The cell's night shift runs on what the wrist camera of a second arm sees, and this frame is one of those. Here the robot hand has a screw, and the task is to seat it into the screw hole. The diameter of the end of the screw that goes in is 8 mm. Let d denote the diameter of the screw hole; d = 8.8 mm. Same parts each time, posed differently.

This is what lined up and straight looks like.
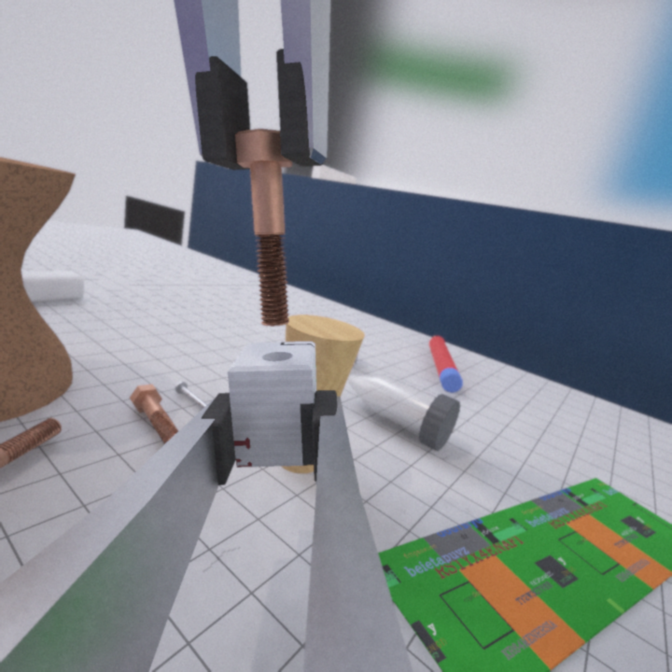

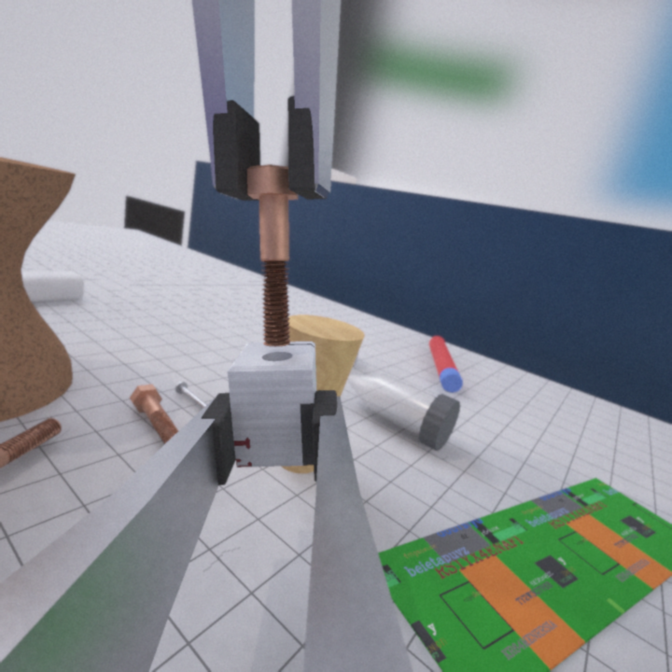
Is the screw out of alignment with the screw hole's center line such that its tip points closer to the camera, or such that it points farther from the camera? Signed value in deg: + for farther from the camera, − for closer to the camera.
-4

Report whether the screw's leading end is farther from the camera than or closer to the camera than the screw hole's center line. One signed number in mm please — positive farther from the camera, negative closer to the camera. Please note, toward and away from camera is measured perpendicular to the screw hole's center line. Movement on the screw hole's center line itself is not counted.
3
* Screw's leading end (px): (276, 344)
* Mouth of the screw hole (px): (277, 356)

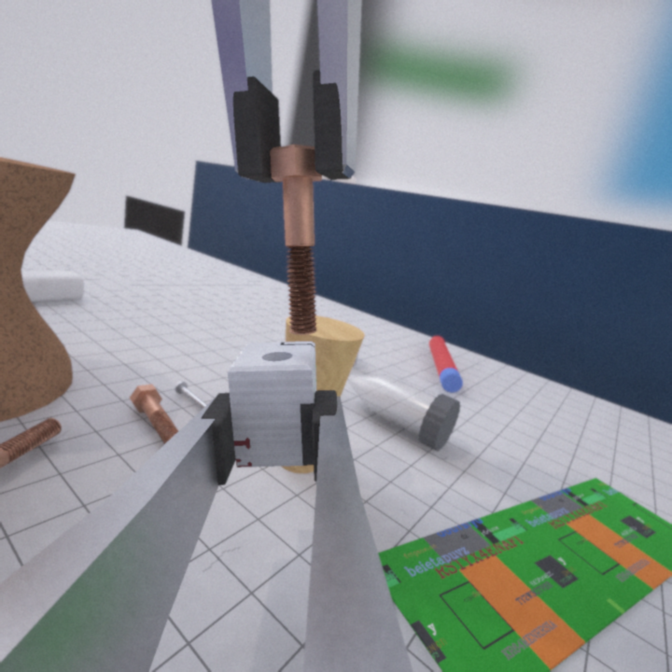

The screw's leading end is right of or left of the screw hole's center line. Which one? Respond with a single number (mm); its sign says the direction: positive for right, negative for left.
8

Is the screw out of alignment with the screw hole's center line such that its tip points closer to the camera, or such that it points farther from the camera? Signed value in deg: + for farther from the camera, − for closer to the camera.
-1

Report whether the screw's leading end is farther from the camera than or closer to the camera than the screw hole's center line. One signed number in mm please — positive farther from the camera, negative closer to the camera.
1
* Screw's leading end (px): (303, 331)
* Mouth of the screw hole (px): (277, 356)

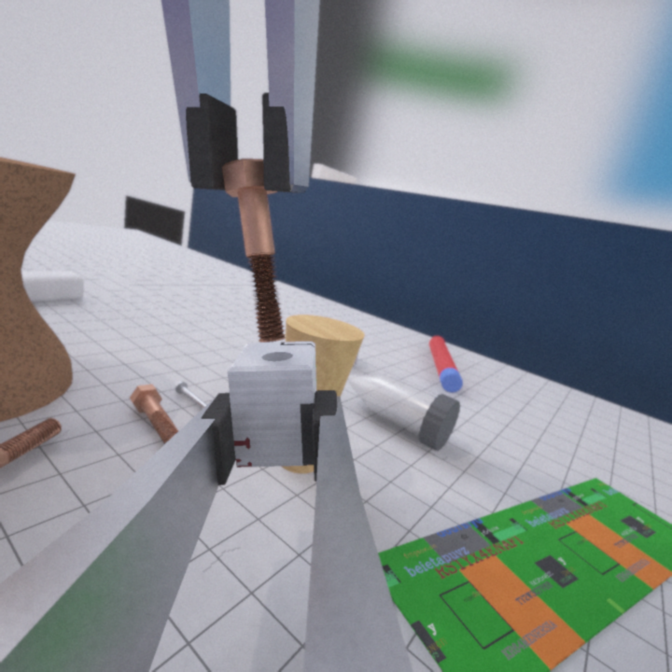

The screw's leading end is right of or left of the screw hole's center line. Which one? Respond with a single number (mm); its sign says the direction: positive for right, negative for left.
-1

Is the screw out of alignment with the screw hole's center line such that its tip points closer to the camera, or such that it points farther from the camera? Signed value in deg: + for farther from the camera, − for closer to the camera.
-7

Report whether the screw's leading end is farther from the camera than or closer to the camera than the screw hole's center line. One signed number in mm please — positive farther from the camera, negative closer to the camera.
2
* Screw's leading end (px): (272, 340)
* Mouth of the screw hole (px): (277, 356)

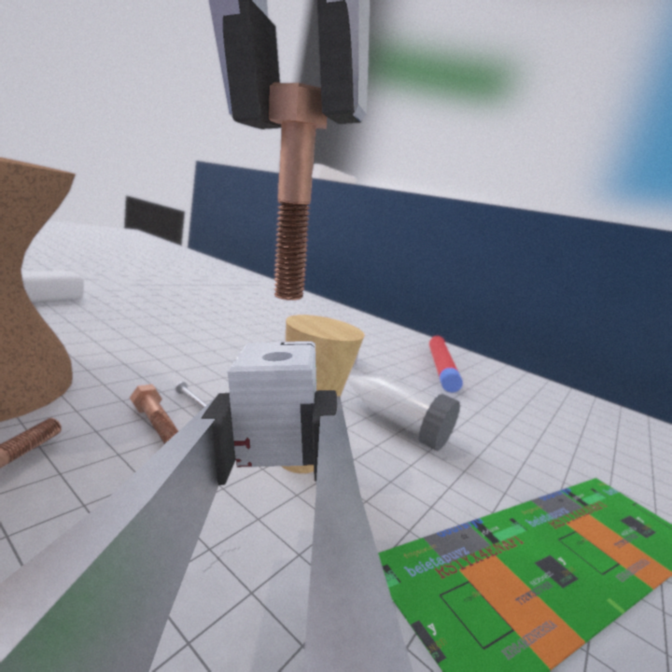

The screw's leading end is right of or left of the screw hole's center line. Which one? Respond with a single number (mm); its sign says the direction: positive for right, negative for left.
4

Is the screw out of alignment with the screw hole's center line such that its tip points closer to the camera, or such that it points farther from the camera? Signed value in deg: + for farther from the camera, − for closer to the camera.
8

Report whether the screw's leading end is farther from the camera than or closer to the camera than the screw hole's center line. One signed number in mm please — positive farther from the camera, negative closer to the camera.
-3
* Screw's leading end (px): (288, 296)
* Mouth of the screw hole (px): (277, 356)

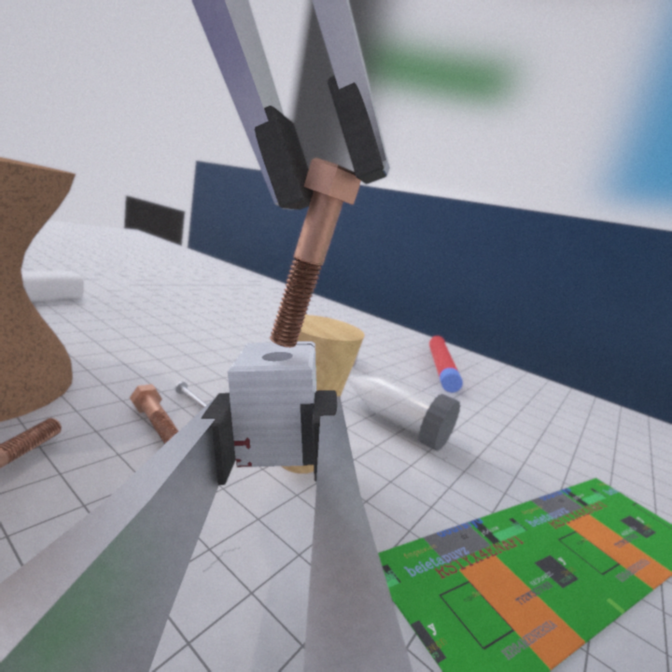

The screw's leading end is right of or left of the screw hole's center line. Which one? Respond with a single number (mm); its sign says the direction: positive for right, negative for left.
2

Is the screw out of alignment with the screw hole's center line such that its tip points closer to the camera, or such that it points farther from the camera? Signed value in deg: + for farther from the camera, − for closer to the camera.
6

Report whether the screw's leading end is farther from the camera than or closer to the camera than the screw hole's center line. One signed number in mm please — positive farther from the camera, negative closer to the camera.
-1
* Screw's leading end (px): (282, 341)
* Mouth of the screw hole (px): (277, 356)

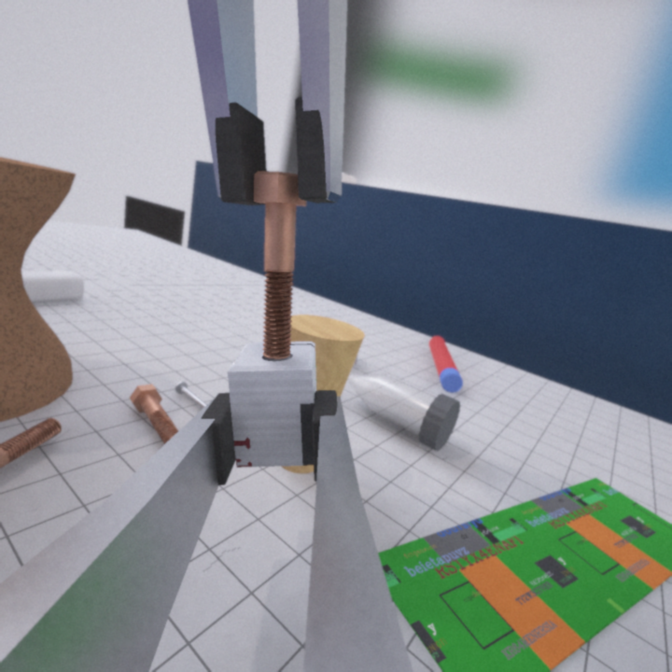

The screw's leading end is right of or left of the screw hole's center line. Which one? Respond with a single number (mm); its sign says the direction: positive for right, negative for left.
0

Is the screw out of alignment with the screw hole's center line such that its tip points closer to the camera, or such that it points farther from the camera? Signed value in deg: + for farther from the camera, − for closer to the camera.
1

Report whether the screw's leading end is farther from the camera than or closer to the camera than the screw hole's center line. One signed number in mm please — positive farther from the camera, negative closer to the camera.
0
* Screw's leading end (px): (276, 354)
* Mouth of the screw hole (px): (277, 356)

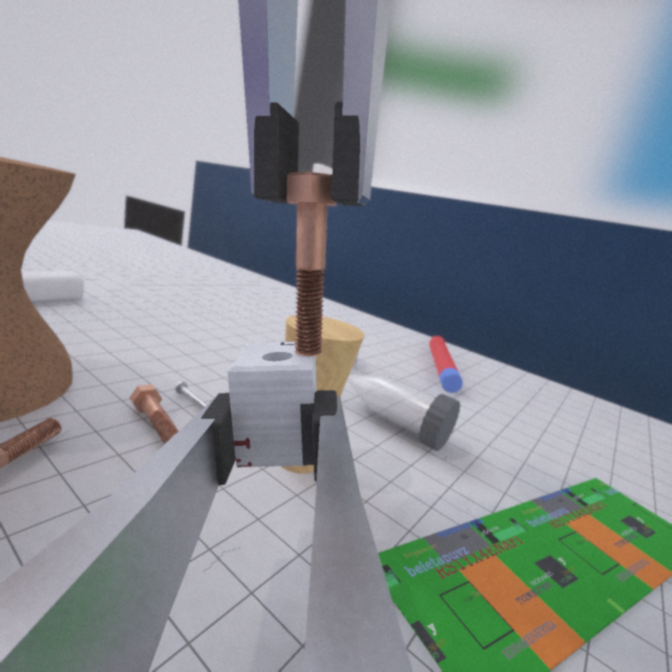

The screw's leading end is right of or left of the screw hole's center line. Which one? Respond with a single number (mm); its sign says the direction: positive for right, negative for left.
9

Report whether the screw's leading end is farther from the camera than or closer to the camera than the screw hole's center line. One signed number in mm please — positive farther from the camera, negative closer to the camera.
1
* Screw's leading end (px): (308, 352)
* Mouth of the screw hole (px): (277, 356)
